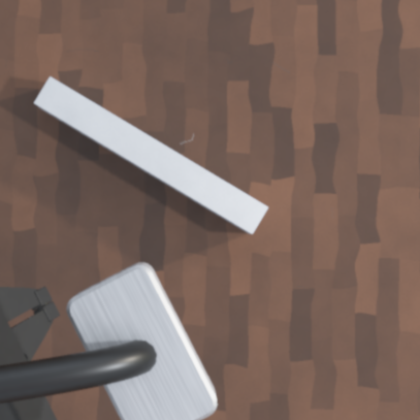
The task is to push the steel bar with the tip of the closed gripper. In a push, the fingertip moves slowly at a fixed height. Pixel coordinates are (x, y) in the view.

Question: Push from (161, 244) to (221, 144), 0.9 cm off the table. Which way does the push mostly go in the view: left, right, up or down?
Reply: up

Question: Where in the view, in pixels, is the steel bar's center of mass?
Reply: (151, 156)

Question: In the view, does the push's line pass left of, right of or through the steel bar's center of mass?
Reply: Right of it

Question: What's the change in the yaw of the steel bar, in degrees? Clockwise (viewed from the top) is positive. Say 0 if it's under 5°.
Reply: -31
